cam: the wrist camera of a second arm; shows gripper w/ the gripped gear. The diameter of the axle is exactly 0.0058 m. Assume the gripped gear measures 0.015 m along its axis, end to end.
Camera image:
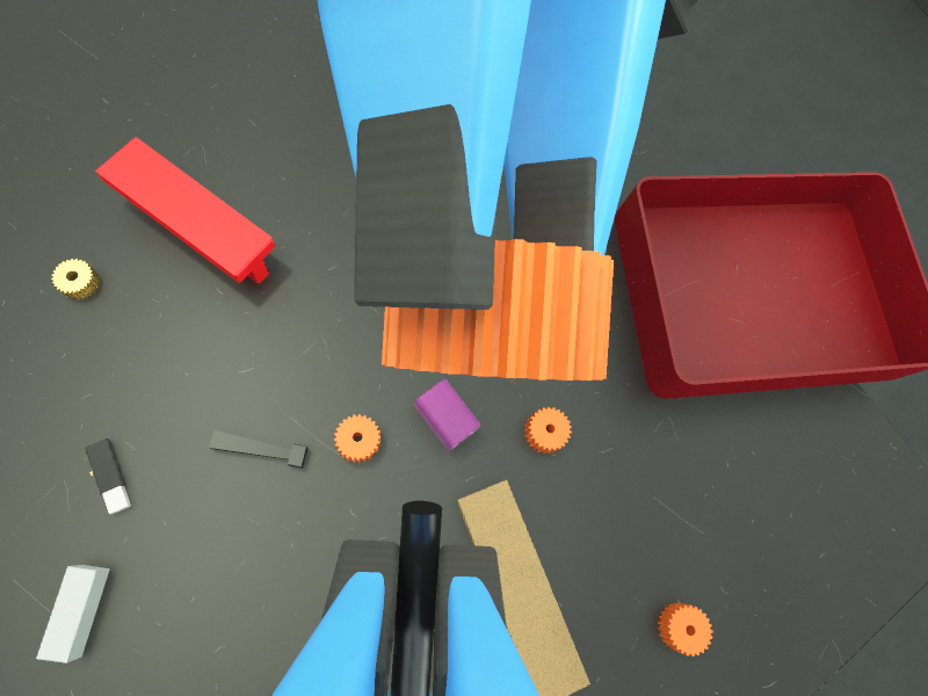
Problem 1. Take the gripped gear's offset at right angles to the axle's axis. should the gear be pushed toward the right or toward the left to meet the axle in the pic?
toward the left

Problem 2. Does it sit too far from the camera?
No.

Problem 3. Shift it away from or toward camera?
Away

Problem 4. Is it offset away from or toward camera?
Toward

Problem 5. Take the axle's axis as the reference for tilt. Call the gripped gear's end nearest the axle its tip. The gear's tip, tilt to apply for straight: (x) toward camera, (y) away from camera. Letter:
y

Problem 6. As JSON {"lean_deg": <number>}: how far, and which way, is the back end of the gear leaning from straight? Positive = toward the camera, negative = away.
{"lean_deg": -4}
